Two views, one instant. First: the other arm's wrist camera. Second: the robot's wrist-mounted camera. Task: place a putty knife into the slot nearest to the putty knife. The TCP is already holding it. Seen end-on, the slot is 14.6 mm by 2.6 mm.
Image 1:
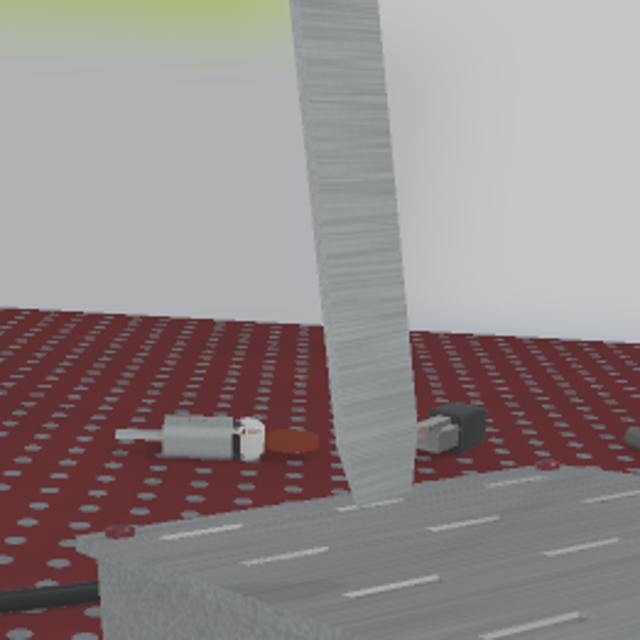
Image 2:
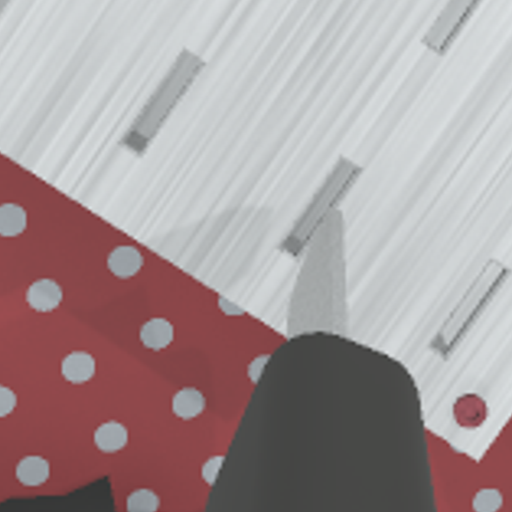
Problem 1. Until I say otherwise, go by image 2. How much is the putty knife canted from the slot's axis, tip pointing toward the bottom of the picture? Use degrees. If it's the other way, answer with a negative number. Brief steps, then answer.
Tip at (315, 240)
50 mm back along its center line: (313, 373)
If it were straight, that would be at (343, 358)
The difference has a component of 14.5 px toward the bottom of the picture
At about 9.55 px/mm, that's 14.5 / 9.55 = 1.5 mm
Its tail end leans asin(1.5 / 50) = 2° that way, so its tip points toward the top of the picture
Answer: -2
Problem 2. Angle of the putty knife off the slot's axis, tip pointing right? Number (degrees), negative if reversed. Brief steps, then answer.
Tip at (315, 240)
50 mm back along its center line: (313, 373)
If it were straight, that would be at (343, 358)
The difference has a component of 29.9 px left
At about 9.93 px/mm, that's 29.9 / 9.93 = 3.0 mm
Its tail end leans asin(3.0 / 50) = 3° that way, so its tip points right
Answer: +3
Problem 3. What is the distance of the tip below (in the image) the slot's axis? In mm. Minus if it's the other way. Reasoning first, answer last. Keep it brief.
Tip at (315, 240), slot at (319, 208)
Gap along the axis ≈ 11.5 mm
Pushed straight in, it lands at (311, 220)
Its miss has a component of 11.6 px toward the bottom of the picture
Scale that way ≈ 7.25 px/mm
Offset = 11.6 / 7.25 = 1.6 mm
Answer: +1.6
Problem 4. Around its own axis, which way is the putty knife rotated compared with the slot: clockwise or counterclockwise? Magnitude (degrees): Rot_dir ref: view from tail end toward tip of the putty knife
12 degrees counterclockwise
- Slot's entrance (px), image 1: (399, 586)
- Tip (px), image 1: (384, 499)
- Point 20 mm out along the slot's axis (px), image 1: (394, 430)
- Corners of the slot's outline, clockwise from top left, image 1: (347, 594), (437, 575), (450, 578), (359, 597)
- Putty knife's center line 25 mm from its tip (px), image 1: (364, 297)
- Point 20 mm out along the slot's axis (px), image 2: (328, 244)
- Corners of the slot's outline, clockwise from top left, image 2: (342, 159), (358, 170), (296, 257), (281, 247)
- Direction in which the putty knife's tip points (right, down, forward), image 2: [-0.05, -0.25, 0.97]
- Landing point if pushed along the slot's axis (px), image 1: (387, 589)
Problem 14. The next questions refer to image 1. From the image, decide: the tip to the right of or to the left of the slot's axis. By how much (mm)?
1.6 mm left
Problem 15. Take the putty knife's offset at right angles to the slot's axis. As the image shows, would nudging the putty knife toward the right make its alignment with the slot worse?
No
